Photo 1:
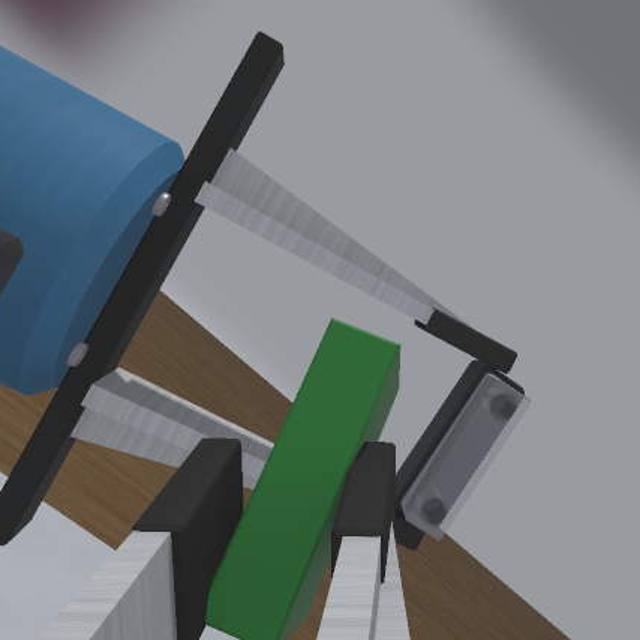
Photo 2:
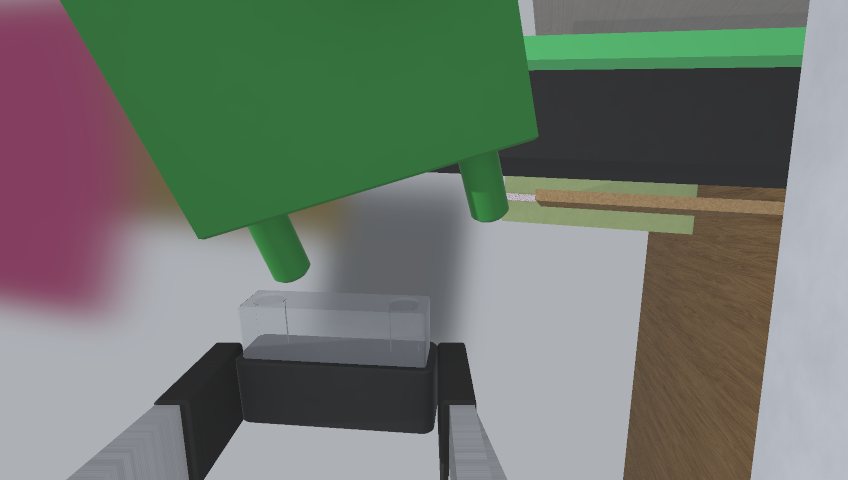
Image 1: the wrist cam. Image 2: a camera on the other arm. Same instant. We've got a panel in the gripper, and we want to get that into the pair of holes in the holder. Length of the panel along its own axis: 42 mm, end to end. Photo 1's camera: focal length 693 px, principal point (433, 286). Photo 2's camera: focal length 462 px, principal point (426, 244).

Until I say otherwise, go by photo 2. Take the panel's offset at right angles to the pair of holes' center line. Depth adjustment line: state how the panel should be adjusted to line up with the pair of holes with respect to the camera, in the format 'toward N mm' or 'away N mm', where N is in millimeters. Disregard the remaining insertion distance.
away 26.7 mm
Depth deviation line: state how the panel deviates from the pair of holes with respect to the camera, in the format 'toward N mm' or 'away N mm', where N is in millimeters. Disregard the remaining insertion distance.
toward 26.7 mm
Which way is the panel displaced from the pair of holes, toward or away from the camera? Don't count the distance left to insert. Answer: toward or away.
toward
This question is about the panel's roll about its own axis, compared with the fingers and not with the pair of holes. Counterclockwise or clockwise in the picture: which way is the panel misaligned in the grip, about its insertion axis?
clockwise
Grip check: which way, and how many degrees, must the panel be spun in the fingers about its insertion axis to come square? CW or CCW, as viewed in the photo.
CCW 19.7°
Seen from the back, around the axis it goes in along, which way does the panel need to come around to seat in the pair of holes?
Clockwise
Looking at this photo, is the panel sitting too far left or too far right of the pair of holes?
It's sitting too far right.
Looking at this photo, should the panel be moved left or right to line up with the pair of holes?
It should be moved left.
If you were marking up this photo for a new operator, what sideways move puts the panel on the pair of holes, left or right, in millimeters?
Left, 8.9 mm
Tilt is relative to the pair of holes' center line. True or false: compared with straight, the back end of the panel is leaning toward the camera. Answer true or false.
true
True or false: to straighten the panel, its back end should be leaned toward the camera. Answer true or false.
false
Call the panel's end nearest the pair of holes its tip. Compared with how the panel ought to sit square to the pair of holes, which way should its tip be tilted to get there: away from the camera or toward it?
Toward it
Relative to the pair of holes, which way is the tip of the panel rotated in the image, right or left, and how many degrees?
Right, 16.6 degrees
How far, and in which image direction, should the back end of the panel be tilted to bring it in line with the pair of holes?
16.6° to the right
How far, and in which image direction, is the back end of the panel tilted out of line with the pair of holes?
16.6° to the left
